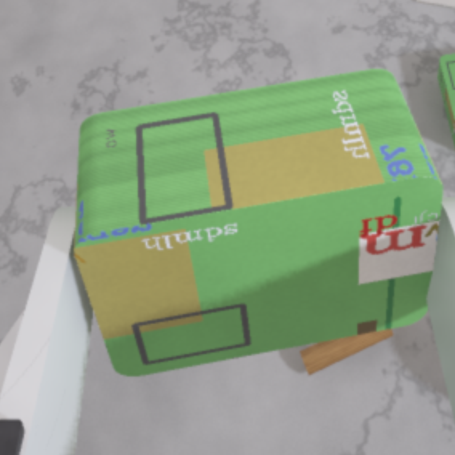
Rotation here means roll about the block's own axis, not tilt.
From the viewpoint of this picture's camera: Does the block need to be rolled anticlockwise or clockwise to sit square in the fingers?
Clockwise
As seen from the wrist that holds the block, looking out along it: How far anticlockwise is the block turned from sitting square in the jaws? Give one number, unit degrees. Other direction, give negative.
4
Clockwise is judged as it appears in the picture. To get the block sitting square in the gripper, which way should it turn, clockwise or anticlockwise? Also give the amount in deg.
Clockwise, 4 degrees
